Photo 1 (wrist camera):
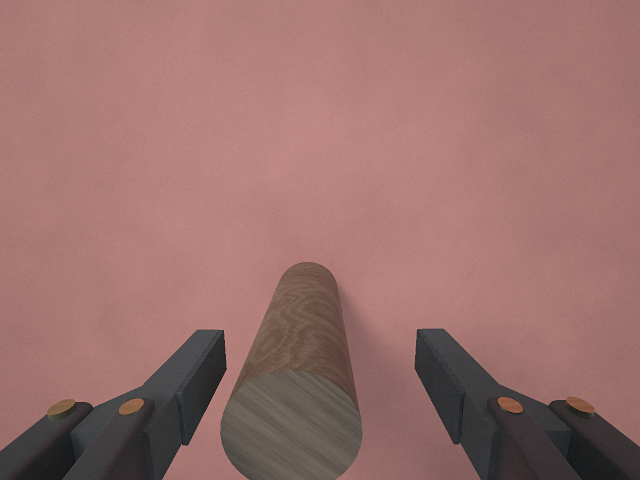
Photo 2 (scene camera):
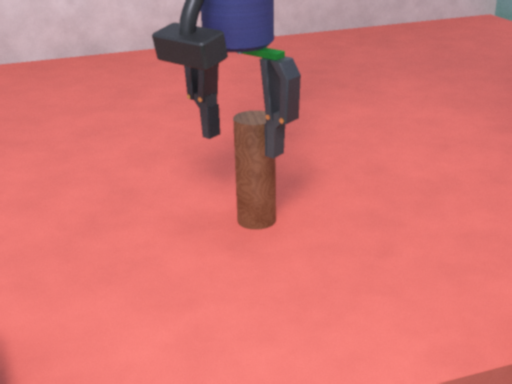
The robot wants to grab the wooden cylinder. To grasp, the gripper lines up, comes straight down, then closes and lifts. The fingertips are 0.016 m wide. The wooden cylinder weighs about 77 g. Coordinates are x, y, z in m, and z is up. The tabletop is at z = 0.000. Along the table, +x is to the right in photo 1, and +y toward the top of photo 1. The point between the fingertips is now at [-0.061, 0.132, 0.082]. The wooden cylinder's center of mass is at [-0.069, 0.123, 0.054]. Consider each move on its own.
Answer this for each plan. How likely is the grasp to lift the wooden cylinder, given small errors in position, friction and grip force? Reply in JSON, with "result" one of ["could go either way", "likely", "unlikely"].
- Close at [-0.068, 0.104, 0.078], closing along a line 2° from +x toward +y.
{"result": "unlikely"}
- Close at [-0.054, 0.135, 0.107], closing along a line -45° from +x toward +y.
{"result": "unlikely"}
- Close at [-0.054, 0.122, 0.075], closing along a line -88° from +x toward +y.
{"result": "could go either way"}
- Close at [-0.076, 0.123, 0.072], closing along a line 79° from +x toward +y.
{"result": "likely"}
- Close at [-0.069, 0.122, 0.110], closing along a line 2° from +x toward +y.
{"result": "unlikely"}
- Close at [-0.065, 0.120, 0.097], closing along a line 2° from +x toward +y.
{"result": "likely"}
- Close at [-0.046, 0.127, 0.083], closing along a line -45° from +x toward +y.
{"result": "unlikely"}
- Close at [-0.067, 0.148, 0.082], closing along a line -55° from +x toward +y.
{"result": "unlikely"}
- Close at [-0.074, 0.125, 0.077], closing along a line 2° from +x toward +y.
{"result": "likely"}
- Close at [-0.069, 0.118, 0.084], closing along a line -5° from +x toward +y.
{"result": "likely"}
